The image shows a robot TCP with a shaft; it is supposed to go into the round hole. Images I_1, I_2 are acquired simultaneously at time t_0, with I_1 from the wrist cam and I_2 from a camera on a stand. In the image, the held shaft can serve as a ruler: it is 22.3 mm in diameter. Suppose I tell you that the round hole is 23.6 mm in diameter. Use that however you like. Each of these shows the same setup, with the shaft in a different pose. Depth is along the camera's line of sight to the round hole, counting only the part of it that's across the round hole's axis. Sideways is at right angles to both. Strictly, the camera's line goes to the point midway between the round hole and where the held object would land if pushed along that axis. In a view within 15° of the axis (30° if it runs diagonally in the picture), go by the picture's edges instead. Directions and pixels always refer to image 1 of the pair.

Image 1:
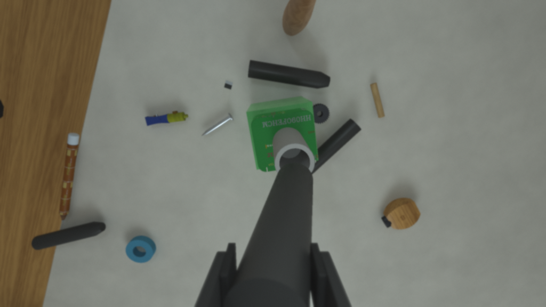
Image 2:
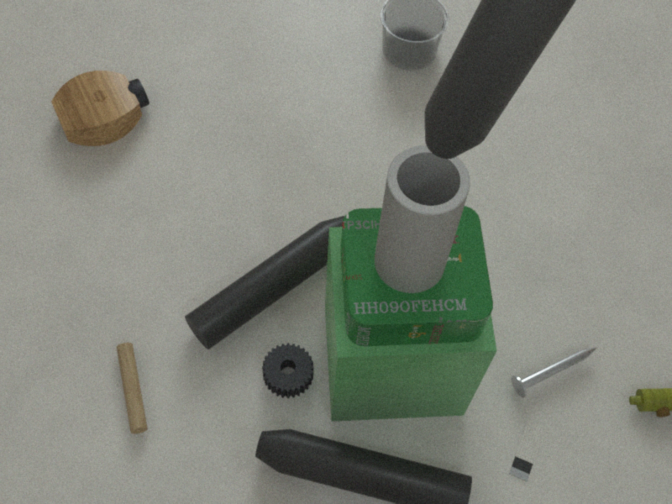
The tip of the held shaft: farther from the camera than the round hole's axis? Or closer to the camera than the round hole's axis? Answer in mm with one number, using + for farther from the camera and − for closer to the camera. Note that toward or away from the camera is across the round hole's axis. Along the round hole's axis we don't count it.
-3

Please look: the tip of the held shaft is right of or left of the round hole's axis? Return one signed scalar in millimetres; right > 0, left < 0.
-1

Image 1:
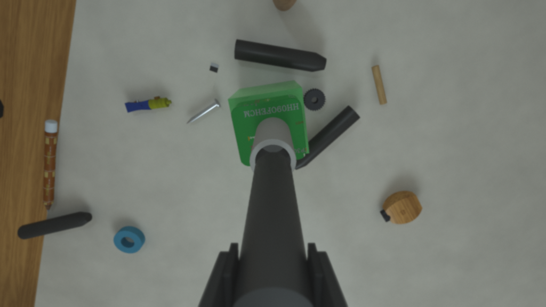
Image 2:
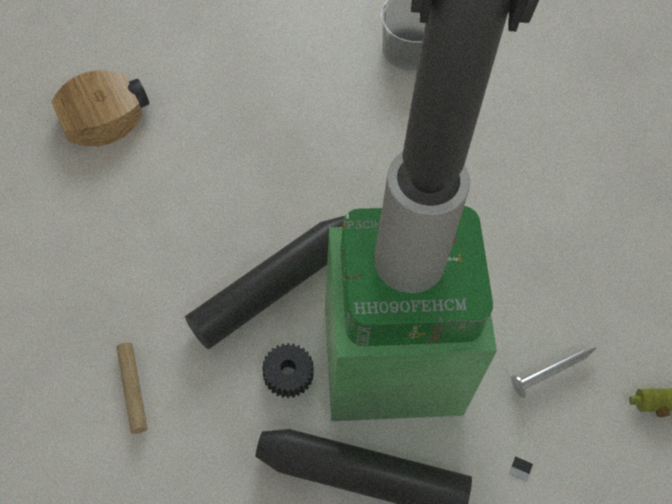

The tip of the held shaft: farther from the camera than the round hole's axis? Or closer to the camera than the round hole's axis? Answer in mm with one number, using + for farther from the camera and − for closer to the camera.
0

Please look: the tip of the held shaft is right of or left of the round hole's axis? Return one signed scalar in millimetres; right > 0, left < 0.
0

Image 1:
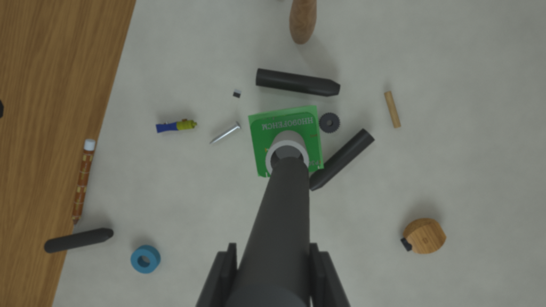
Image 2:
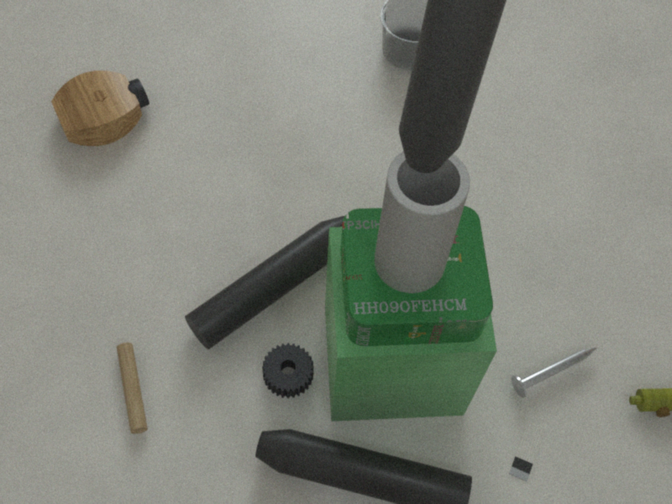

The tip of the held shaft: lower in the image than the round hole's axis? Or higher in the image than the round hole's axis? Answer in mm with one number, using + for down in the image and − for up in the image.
0

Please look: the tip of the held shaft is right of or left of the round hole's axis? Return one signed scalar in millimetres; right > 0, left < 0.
3

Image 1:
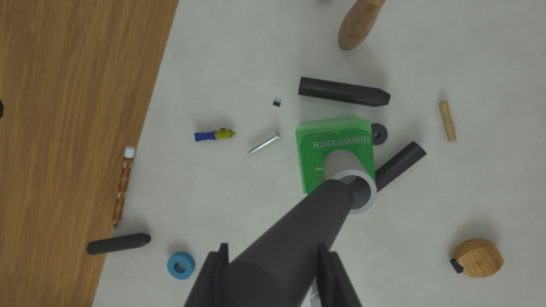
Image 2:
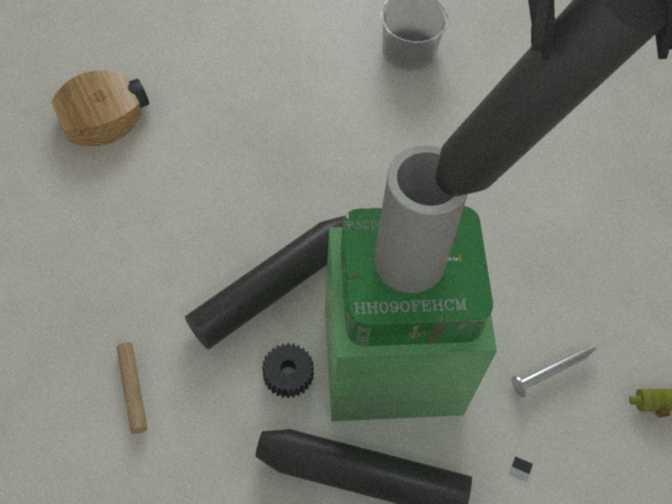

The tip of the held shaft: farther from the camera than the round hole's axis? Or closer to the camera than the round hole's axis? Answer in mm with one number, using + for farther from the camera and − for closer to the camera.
-4

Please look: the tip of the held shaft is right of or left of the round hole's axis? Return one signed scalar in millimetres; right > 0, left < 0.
-7

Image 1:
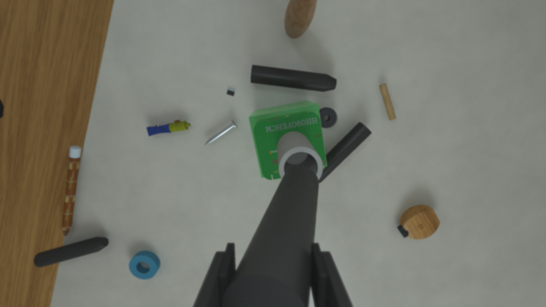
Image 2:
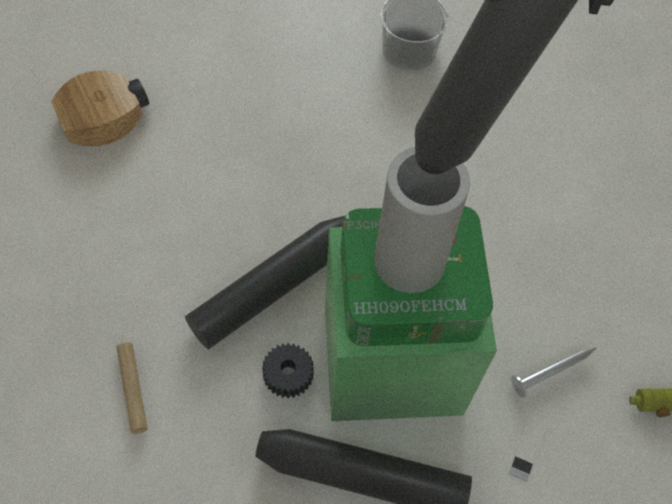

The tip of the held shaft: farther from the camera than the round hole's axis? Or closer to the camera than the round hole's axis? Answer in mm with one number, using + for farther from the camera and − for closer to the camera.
2

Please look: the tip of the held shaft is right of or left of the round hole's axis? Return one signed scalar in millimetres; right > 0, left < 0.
-1

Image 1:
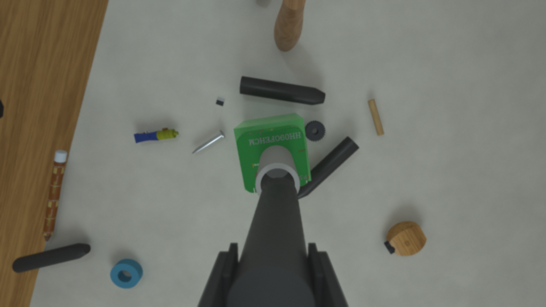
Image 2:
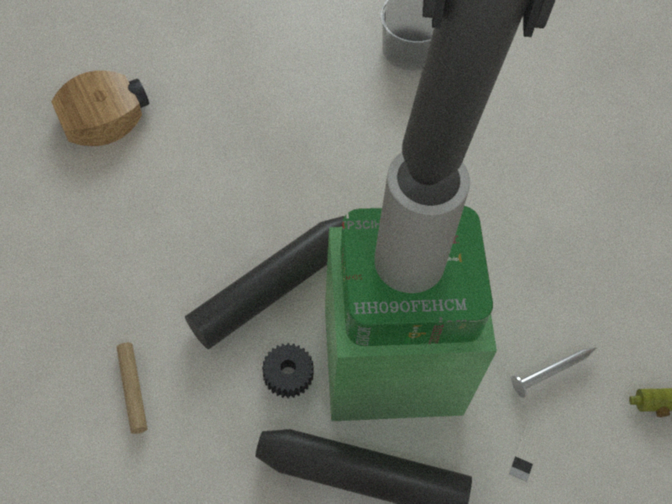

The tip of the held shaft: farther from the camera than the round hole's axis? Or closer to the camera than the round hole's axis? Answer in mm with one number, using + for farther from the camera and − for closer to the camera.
2

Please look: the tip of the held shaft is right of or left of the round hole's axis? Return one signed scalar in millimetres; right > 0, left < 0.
1
